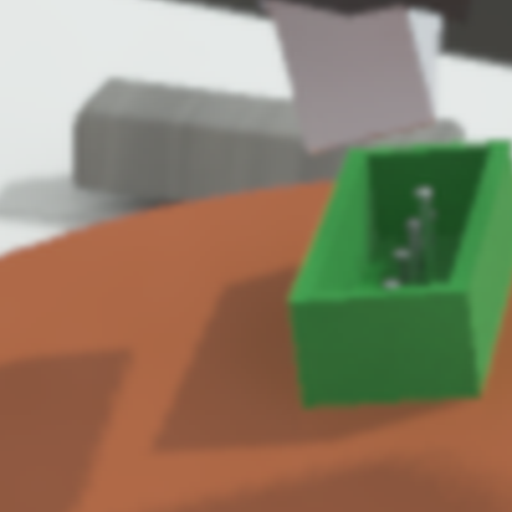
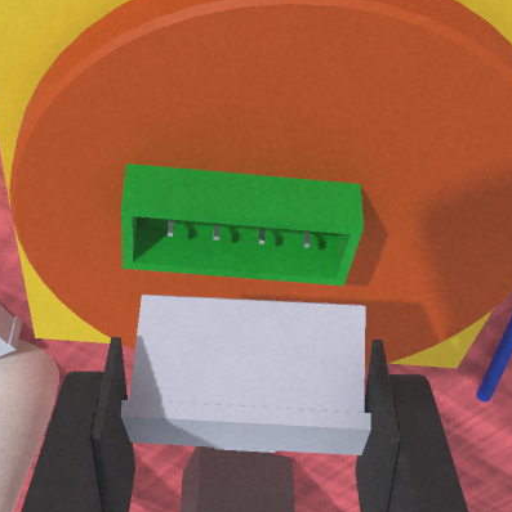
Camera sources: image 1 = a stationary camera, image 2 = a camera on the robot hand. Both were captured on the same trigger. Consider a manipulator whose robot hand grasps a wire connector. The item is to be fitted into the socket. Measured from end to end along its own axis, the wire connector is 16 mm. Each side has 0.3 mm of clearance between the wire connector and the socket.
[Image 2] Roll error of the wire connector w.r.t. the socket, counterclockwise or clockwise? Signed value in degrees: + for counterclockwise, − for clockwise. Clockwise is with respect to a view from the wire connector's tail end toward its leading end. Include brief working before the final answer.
Across its leading end, its midline runs from x=146, y=309 to x=361, y=320
Matched to the socket, that would run from x=145, y=303 to x=359, y=326
So it's rolled about 7° counterclockwise
Final answer: +7
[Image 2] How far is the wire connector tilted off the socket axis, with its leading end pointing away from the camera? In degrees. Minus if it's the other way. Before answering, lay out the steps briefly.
Leading end at x=253, y=315
10 mm back along its center line: x=248, y=388
If it were straight, that would be at x=252, y=383
The difference has a component of 5.7 px away from the camera
At about 4.3 px/mm, that's 5.7 / 4.3 = 1.3 mm
Its tail end leans asin(1.3 / 10) = 7° that way, so its leading end points towards the camera
Final answer: -7
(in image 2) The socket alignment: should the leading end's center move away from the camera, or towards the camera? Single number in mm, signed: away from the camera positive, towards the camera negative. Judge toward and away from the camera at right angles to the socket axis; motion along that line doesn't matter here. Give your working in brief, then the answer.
Image 2: leading end at x=253, y=315, socket at x=238, y=249
Image 1: leading end at x=377, y=85, socket at x=405, y=216
Let g be the gap along the axis, d the offset away from image 2's camera, and s the offset to the right in image 2
s ≈ 2.0 mm
In image 2 it looks 8.1 mm out along the axis: 0.76 g + 0.65 d - 0.01 s = 8.1
In image 1 it looks -0.8 mm across the axis (right is positive): -1.0 d - 0.06 s = -0.8
Solving: g = 10.1 mm, d = 0.7 mm
Final answer: -0.7
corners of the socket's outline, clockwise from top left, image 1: x=365, y=154, x=492, y=145, x=449, y=284, x=311, y=293
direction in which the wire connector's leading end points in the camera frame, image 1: [0.25, 0.94, 0.25]
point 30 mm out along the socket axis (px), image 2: x=234, y=454
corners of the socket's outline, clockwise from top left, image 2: x=132, y=216, x=350, y=234, x=336, y=278, x=132, y=262
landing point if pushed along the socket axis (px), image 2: x=253, y=252
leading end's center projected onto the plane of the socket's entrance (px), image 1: x=394, y=226
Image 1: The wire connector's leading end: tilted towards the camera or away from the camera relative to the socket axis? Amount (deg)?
3° towards
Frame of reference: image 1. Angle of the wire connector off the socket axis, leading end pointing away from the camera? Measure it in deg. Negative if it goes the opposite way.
-3
